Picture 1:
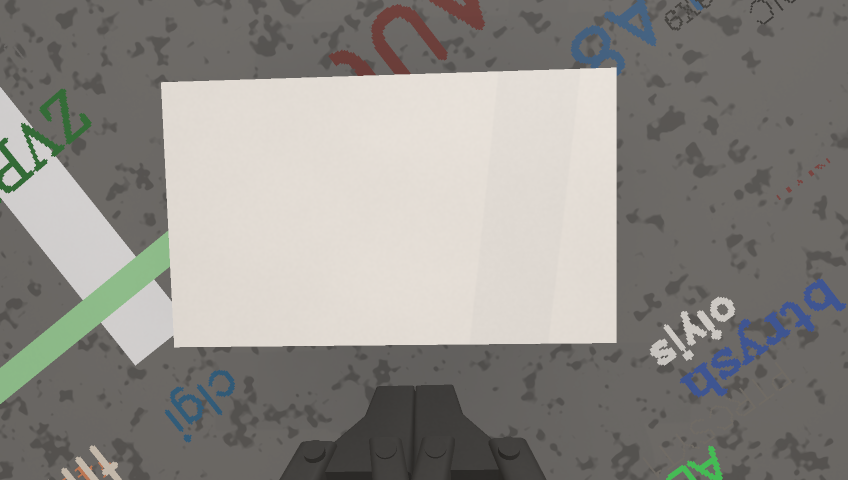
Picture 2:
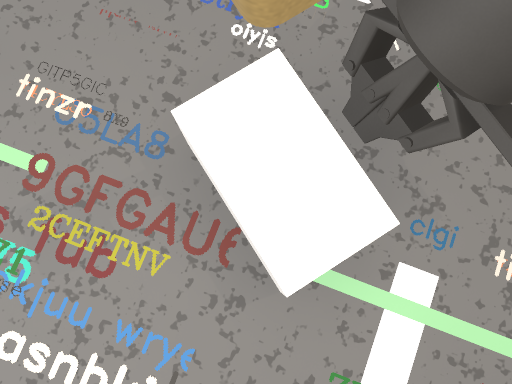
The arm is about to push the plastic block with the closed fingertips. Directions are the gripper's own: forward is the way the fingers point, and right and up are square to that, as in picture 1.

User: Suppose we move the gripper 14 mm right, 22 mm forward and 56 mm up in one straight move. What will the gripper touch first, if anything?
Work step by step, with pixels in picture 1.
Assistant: Path of the gripper's tip: (417, 411) to (467, 164)
Height above the table: 14 mm to 26 mm
After 18 mm, a finger hits the plastic block at (465, 318).
Answer: The plastic block

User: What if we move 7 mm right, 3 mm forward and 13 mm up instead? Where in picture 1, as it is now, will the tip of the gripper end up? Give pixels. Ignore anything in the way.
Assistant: (445, 366)

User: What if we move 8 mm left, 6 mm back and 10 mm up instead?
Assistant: (376, 406)

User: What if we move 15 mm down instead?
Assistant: (422, 447)
